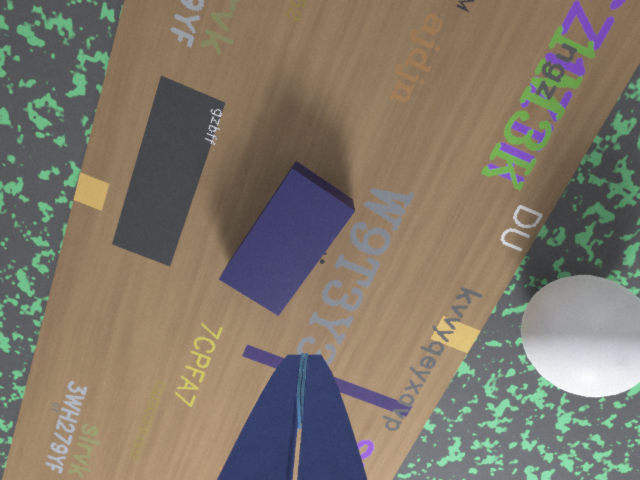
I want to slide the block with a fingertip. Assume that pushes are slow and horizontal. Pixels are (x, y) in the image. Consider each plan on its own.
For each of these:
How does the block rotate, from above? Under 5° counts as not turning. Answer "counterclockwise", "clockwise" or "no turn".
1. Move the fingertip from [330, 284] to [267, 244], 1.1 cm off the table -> clockwise
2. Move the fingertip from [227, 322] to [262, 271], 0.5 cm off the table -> no turn
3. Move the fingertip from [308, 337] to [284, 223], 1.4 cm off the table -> clockwise
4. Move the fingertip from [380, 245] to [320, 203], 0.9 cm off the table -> counterclockwise
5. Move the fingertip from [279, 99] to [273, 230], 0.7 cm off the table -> no turn
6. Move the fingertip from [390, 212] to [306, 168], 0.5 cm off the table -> counterclockwise
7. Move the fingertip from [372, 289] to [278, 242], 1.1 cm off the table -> clockwise
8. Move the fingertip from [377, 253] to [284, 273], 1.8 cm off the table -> clockwise
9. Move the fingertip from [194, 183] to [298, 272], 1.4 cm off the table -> counterclockwise
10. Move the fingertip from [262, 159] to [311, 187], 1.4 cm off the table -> clockwise
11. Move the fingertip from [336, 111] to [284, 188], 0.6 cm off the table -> counterclockwise
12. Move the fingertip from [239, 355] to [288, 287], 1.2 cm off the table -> counterclockwise
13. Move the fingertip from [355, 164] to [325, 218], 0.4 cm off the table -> clockwise
